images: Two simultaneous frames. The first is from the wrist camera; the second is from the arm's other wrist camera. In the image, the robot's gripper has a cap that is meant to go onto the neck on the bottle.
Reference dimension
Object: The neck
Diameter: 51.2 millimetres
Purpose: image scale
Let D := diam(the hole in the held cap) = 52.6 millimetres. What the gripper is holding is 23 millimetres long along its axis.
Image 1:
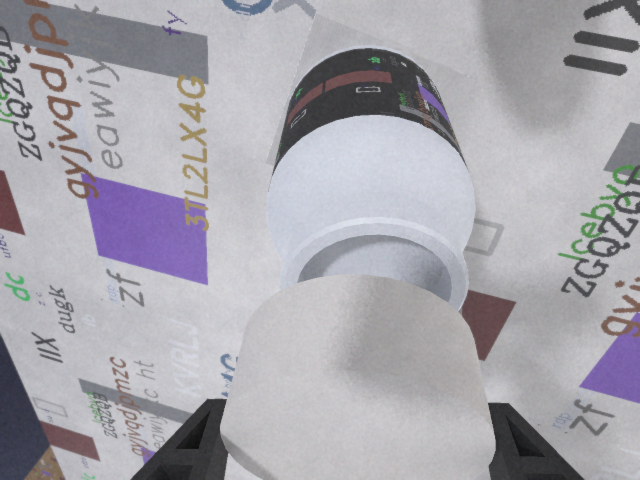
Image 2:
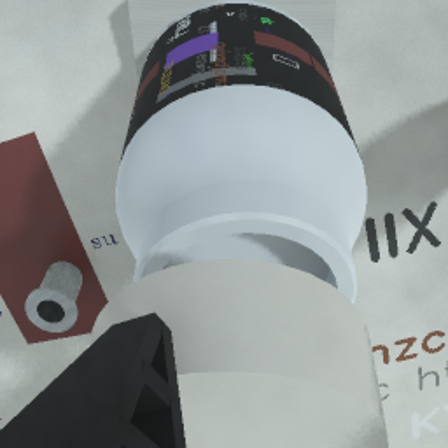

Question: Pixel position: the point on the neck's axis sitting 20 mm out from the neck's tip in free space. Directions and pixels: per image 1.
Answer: (376,355)
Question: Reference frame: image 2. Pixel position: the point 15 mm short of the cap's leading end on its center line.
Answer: (228,424)
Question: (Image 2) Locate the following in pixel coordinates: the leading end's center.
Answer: (230,360)
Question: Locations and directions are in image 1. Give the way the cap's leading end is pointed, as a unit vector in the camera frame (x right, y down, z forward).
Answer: [0.08, -0.64, 0.76]
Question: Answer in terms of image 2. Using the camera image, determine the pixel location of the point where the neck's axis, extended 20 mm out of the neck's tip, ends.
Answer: (247,375)
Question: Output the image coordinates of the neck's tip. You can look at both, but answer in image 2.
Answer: (245,302)
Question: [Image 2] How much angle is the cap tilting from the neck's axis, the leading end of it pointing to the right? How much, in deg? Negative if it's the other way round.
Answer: +1
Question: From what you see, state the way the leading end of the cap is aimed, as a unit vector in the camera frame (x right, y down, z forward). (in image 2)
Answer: [0.06, -0.62, 0.78]
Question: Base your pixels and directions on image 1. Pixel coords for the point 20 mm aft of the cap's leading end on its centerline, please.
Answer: (354,433)
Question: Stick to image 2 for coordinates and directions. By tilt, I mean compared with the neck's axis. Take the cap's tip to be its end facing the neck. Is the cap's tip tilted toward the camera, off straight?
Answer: No.
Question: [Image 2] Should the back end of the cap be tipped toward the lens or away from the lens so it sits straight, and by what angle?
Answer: Away from the lens, 2°
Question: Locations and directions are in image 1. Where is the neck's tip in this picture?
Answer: (373,294)
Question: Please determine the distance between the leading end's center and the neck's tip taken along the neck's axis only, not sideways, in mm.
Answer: 19 mm
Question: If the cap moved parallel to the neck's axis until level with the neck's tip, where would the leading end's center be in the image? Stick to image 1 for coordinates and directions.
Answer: (355,298)
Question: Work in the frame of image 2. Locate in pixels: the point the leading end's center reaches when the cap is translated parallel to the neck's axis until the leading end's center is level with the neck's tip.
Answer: (229,291)
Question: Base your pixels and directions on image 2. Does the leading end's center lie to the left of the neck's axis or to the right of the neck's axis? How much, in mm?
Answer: left, 4 mm
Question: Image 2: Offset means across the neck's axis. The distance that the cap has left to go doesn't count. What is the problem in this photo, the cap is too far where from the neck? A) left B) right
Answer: A
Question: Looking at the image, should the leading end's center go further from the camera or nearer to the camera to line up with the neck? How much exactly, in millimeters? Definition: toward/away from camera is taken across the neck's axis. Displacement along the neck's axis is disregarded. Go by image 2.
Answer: further, 4 mm
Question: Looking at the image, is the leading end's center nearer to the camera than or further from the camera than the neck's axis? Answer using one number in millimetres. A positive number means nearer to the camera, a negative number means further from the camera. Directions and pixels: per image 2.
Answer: +4
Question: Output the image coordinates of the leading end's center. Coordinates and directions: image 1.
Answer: (356,355)
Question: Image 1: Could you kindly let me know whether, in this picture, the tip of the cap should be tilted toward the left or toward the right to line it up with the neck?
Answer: The tip should be tilted toward the left.
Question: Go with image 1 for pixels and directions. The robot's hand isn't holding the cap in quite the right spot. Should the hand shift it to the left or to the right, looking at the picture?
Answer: It should shift it to the right.
